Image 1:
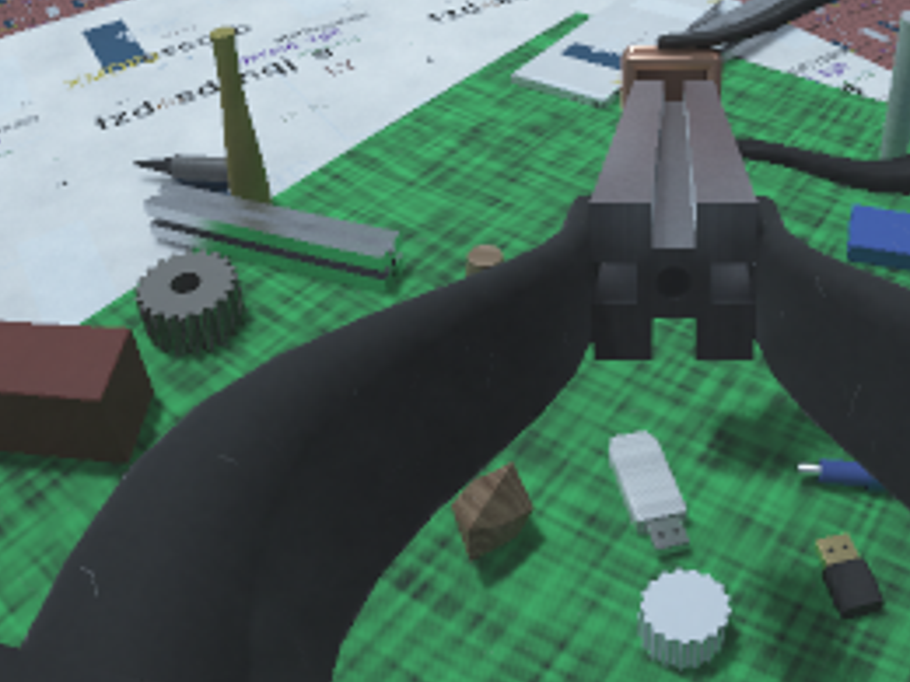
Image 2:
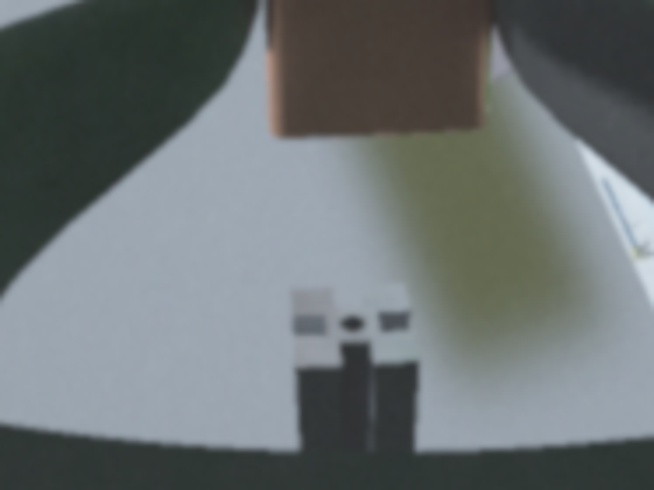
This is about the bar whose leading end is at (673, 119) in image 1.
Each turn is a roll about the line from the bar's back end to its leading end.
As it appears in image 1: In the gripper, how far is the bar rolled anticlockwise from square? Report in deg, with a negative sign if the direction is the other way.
0.0
